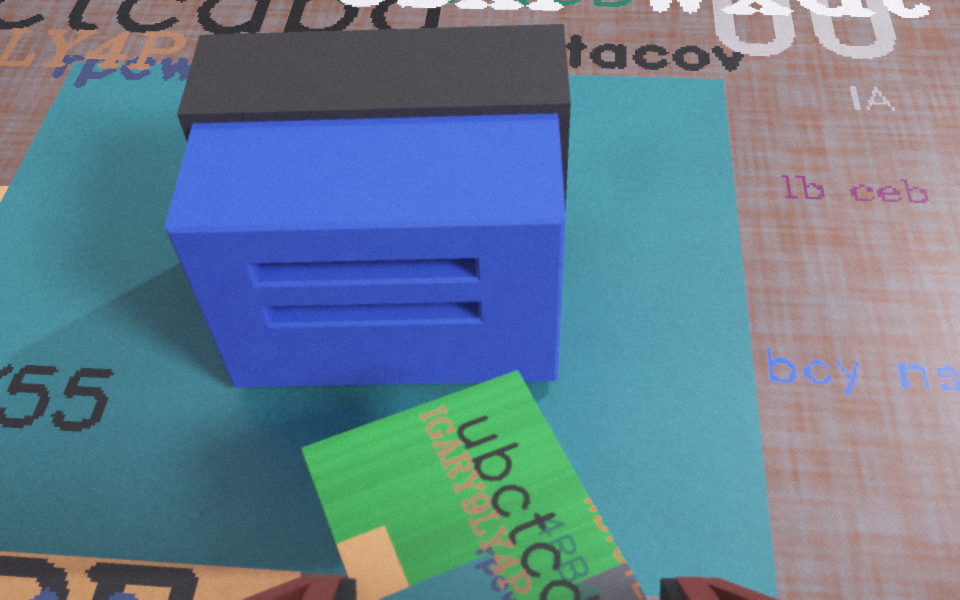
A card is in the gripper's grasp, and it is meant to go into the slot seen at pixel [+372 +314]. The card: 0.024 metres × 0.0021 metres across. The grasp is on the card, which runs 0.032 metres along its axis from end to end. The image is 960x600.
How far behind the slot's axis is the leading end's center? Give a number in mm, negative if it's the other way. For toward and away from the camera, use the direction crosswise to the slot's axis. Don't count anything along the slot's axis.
-6

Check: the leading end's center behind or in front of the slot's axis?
in front

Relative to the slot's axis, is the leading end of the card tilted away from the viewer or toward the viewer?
away

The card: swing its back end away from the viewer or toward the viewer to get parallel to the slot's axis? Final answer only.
away

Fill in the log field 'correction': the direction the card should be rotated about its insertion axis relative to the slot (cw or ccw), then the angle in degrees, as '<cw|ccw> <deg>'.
ccw 2

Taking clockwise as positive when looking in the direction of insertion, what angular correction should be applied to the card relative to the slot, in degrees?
-2°

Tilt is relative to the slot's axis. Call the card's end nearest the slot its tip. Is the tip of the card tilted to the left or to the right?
The tip is tilted to the left.

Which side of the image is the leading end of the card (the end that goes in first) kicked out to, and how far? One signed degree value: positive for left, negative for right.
23°

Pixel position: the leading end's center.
(412, 412)

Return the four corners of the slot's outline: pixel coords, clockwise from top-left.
(264, 308), (477, 303), (478, 321), (270, 325)

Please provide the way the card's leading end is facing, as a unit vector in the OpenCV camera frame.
[-0.40, -0.70, 0.59]

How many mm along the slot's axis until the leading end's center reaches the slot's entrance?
17 mm

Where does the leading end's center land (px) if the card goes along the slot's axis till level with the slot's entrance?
(418, 286)

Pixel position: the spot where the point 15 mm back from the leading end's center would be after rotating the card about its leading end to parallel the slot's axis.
(406, 547)

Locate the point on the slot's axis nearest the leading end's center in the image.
(362, 438)

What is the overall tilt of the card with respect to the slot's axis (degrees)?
24 deg
